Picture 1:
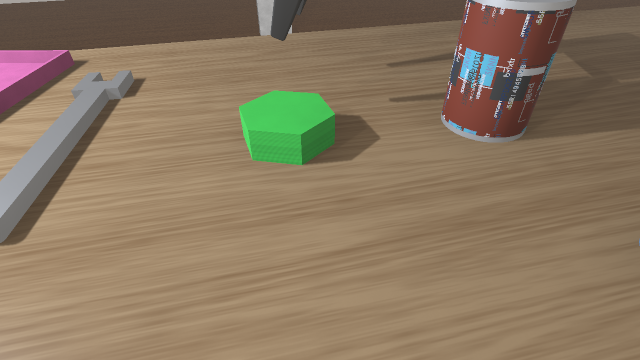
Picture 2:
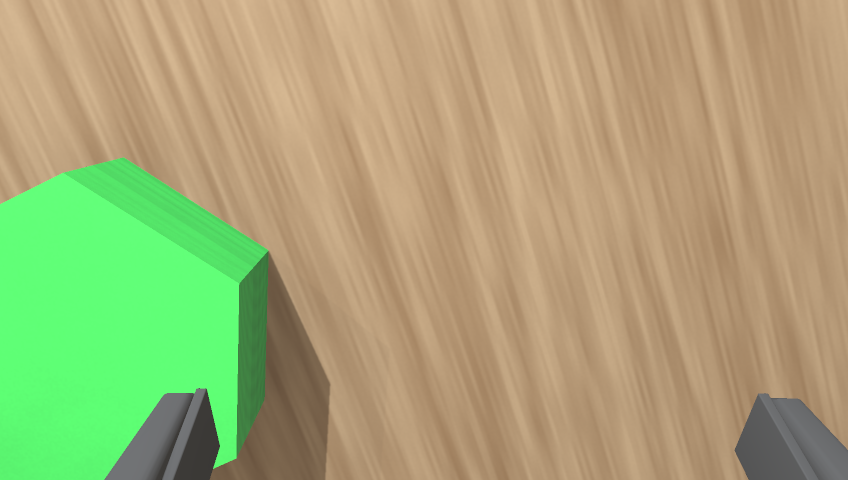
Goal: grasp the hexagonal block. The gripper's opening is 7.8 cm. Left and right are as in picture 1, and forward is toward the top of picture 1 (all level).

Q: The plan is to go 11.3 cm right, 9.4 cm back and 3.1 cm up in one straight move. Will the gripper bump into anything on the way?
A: No.
